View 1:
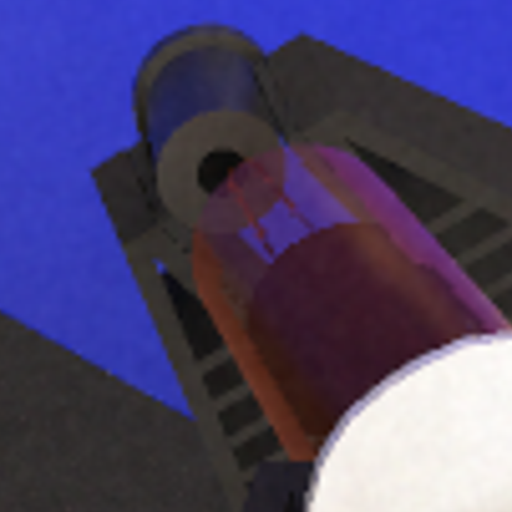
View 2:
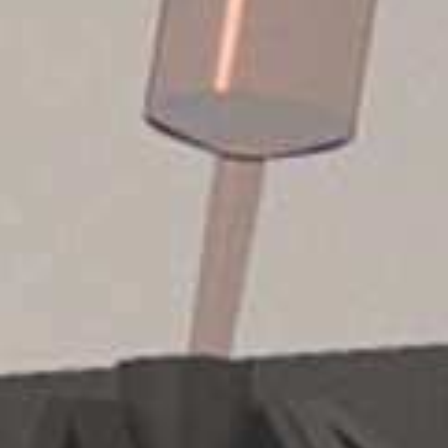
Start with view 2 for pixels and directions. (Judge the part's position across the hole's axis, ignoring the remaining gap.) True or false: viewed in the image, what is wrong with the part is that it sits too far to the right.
True
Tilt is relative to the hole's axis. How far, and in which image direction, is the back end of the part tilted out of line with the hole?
7° to the right
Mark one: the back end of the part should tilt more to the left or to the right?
left
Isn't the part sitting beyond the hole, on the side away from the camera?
No
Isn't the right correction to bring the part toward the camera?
No
